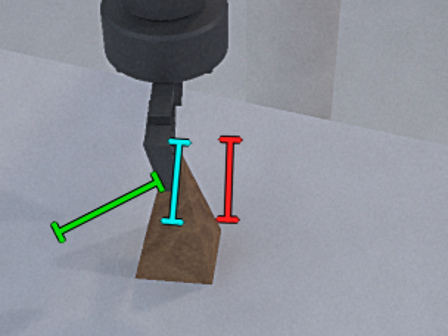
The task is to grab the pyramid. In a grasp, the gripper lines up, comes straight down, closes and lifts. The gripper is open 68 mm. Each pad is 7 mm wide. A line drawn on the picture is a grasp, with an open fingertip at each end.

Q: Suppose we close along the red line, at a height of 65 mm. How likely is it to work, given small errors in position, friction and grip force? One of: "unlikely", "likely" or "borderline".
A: unlikely
